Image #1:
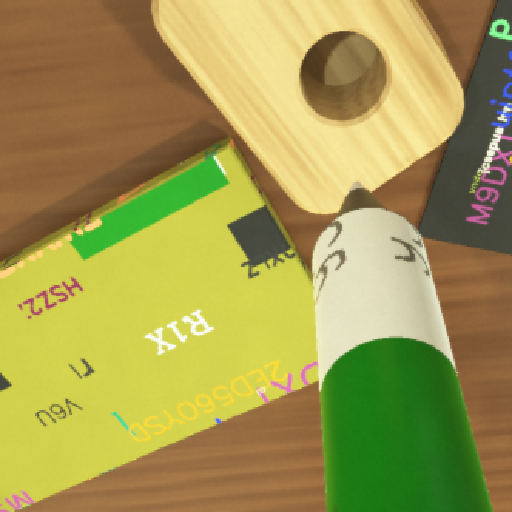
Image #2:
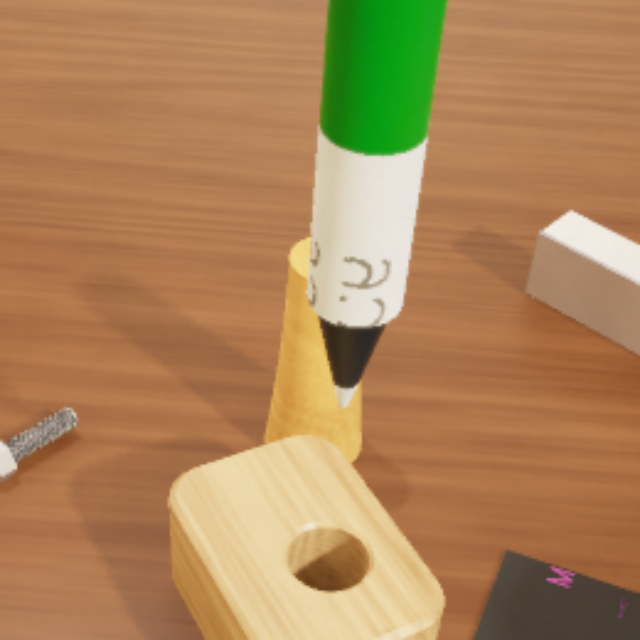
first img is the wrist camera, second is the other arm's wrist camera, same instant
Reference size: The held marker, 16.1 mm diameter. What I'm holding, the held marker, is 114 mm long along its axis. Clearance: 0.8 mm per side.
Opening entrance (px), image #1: (343, 79)
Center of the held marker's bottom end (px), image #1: (356, 185)
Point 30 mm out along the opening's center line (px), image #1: (352, 137)
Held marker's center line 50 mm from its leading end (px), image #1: (384, 365)
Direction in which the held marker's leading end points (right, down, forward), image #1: [0.00, -0.66, 0.75]
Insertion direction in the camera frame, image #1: [0.00, -0.66, 0.75]
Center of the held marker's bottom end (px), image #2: (343, 404)
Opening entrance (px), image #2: (328, 555)
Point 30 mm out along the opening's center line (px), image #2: (339, 456)
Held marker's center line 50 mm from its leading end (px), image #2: (369, 161)
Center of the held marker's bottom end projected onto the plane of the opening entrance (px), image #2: (325, 562)
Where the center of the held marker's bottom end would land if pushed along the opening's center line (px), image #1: (341, 89)

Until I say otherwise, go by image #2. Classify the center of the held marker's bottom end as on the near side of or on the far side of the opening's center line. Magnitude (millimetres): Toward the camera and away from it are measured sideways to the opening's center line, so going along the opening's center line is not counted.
Near side, 2 mm

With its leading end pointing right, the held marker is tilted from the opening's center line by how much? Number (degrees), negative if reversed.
0.0

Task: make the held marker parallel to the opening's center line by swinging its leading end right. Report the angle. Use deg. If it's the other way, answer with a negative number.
0.0
